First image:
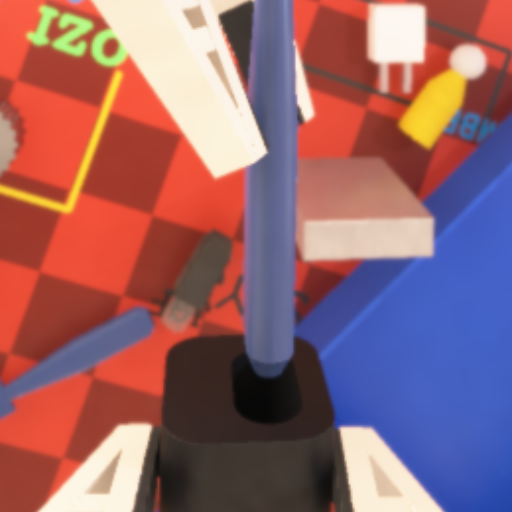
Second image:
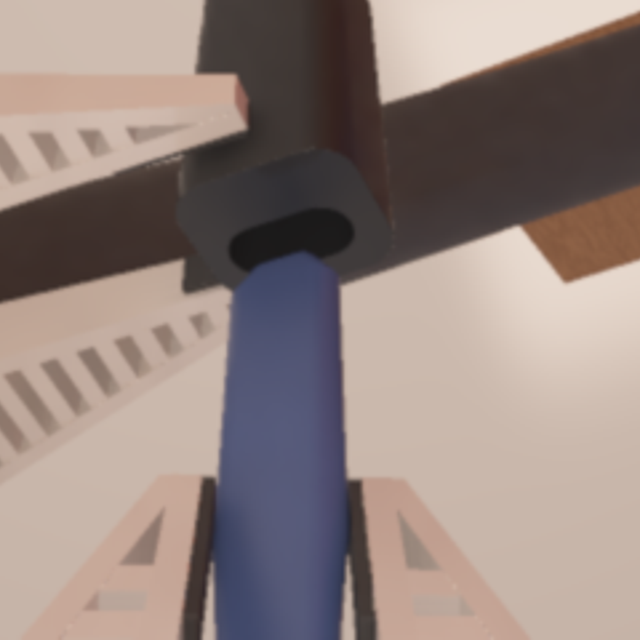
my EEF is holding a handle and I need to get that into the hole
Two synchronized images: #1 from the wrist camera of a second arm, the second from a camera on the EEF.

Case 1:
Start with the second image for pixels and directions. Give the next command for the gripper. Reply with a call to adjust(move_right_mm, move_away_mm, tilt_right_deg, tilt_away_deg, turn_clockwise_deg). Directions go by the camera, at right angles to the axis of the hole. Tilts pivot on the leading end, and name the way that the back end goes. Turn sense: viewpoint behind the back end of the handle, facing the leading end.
adjust(0.8, -0.4, 0, 1, 0)
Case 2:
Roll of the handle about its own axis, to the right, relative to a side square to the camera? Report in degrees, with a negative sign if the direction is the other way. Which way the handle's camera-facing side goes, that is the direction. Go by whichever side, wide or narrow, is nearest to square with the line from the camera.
-25.3
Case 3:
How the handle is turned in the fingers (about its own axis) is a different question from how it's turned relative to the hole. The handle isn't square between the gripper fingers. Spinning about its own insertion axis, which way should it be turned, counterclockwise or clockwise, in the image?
clockwise
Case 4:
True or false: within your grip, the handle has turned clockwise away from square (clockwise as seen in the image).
False
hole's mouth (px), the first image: (265, 383)
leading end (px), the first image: (266, 358)
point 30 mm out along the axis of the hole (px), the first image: (270, 193)
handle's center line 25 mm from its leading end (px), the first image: (269, 199)
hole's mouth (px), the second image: (290, 241)
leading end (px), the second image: (285, 268)
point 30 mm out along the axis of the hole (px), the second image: (288, 437)
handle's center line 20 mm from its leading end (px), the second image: (282, 396)
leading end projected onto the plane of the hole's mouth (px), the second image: (285, 243)
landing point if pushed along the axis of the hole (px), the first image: (265, 387)
